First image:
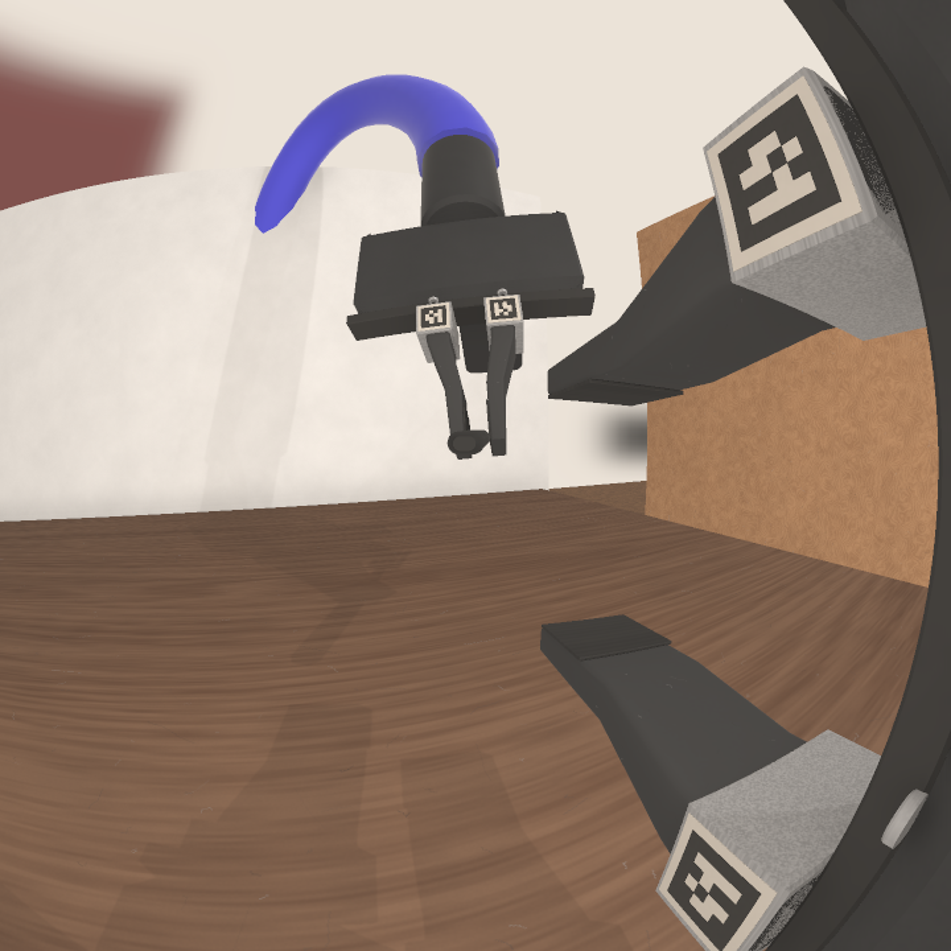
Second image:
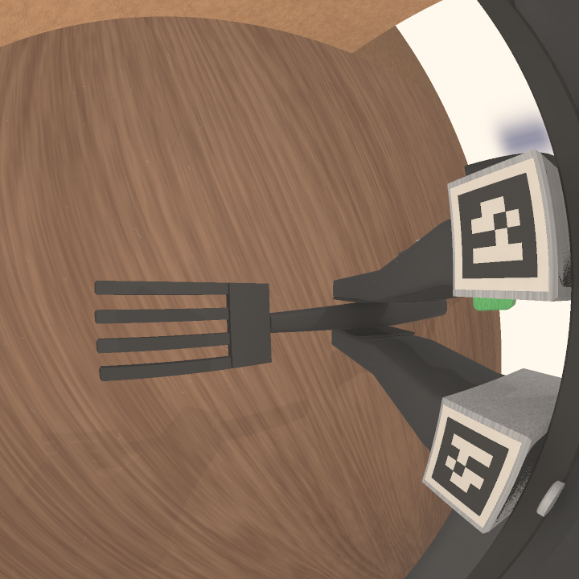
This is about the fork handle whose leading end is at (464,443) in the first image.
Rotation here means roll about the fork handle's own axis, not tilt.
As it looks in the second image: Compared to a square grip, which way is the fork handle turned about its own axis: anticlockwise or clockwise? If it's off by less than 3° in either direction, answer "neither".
anticlockwise
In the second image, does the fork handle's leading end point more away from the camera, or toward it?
away
